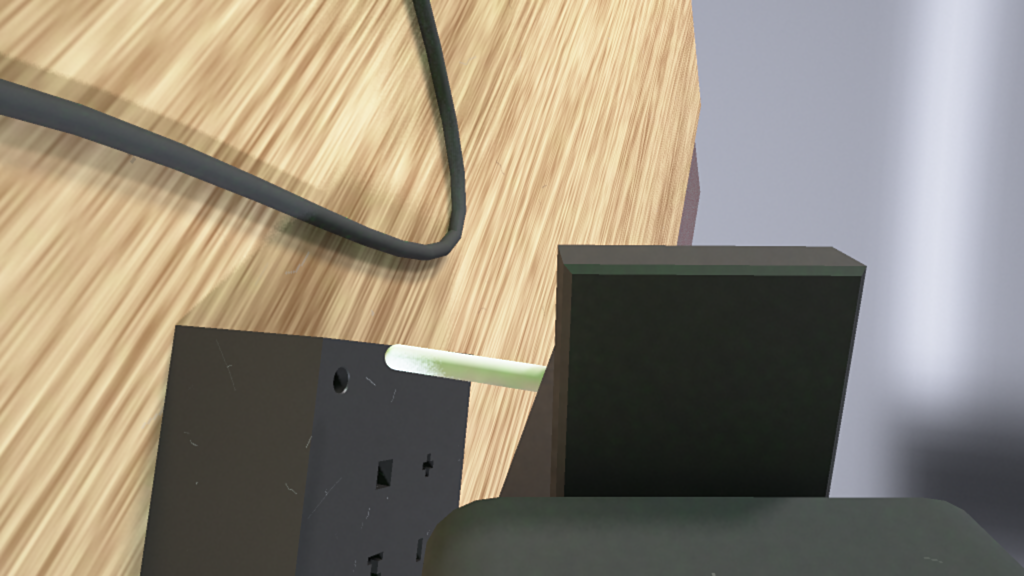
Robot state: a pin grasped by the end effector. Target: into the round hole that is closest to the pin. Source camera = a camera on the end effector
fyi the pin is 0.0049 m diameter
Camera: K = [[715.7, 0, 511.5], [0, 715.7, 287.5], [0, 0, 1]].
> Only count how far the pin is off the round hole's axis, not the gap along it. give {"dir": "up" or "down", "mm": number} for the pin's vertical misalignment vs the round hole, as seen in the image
{"dir": "up", "mm": 6}
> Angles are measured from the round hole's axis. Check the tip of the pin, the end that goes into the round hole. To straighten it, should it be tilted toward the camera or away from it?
Away from it
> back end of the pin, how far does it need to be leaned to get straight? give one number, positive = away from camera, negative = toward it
-4.2°
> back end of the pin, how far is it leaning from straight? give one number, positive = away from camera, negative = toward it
+4.2°
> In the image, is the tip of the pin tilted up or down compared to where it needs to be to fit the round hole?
up
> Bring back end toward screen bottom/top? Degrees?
Toward screen top, 3.0°
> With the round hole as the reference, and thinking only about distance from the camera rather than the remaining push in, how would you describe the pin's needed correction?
Further from the camera
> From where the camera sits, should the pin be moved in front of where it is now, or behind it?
behind
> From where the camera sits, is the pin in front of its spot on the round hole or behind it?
in front
